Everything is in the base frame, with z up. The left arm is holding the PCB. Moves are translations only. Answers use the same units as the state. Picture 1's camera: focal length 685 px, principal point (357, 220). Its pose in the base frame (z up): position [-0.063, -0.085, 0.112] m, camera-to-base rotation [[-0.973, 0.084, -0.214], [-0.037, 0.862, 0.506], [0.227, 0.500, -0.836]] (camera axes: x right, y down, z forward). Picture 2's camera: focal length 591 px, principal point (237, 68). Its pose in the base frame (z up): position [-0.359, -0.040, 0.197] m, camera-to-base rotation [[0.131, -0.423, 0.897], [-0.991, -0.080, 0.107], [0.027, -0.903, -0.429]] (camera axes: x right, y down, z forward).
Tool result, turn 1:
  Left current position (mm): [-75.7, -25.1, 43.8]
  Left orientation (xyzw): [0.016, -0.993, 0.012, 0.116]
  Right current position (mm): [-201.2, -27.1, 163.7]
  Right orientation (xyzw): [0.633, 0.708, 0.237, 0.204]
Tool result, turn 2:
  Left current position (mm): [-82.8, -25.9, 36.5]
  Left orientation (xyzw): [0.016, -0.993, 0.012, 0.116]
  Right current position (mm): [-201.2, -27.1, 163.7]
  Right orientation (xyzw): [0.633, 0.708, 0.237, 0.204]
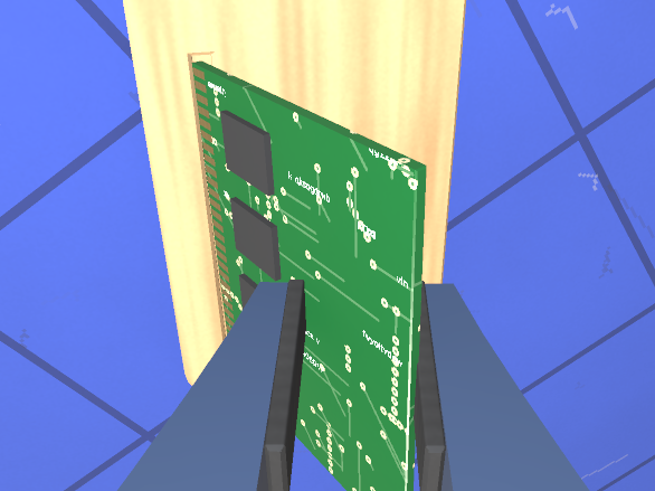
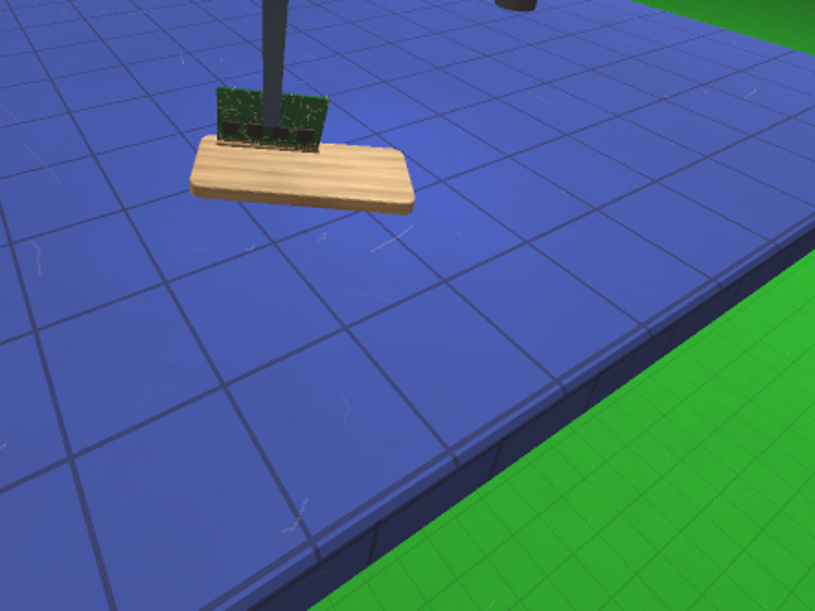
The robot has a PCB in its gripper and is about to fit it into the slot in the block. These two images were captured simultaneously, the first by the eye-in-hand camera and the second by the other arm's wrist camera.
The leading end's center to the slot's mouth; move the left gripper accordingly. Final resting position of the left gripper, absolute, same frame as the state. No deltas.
[-83.5, -25.8, 35.0]
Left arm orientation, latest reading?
[0.016, -0.993, 0.012, 0.116]
